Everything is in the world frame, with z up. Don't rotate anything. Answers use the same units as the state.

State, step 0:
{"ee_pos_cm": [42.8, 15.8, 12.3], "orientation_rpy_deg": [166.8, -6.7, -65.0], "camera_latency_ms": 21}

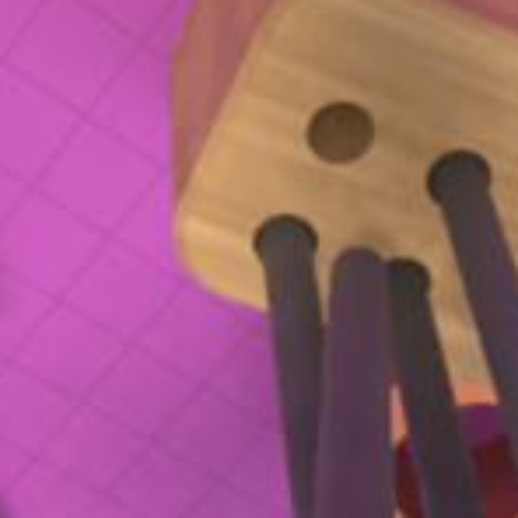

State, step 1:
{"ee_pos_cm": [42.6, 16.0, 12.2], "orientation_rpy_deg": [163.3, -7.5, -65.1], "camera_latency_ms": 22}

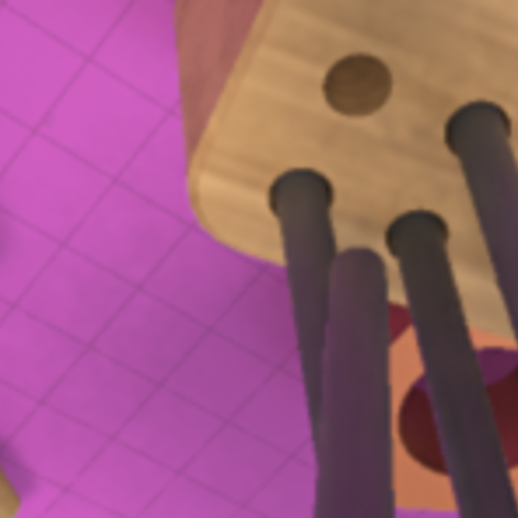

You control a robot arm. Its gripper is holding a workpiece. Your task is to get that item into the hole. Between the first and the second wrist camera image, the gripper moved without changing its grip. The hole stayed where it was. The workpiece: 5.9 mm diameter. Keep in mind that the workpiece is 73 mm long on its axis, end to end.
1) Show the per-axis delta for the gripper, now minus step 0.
[-0.2, 0.2, -0.1]
